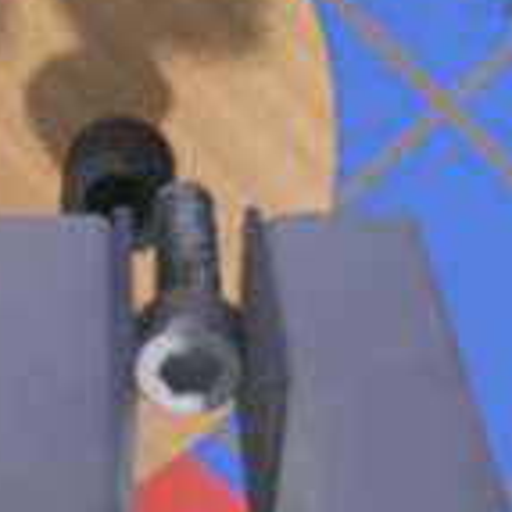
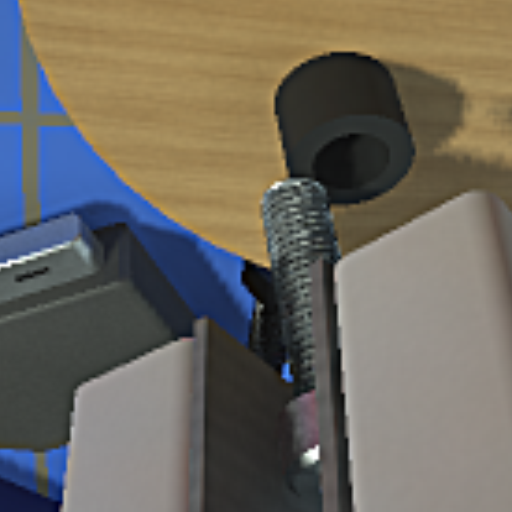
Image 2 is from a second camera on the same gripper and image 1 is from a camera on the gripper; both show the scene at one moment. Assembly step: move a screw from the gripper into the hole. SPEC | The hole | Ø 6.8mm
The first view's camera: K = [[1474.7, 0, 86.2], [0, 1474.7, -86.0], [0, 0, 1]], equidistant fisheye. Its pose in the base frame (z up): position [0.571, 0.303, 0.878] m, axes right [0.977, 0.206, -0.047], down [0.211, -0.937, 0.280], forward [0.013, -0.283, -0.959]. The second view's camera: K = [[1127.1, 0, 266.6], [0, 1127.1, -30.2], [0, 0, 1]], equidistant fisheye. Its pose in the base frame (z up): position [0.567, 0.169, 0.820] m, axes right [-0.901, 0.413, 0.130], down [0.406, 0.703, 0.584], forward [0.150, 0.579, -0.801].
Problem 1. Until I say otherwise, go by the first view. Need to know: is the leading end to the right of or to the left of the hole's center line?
Right
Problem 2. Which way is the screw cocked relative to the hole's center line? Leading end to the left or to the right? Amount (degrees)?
0.0°
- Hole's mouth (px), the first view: (118, 205)
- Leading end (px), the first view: (185, 206)
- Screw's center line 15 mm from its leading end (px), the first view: (187, 287)
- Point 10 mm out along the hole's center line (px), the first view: (115, 257)
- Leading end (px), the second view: (293, 198)
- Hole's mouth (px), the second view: (351, 161)
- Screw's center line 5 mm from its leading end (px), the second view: (302, 241)
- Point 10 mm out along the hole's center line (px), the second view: (374, 250)
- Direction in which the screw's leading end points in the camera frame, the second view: [-0.13, -0.58, 0.80]
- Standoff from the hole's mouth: 0.2 mm
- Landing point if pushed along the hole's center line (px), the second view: (293, 197)
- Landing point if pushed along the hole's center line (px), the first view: (185, 206)
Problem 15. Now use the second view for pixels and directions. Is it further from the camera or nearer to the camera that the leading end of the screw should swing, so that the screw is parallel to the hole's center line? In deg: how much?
0.0°
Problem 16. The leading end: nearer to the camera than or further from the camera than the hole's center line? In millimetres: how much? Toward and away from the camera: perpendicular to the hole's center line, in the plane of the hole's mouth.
Further, 2.8 mm
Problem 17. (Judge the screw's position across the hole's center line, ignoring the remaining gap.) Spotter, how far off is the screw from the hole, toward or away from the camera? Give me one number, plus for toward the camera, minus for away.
-2.8 mm
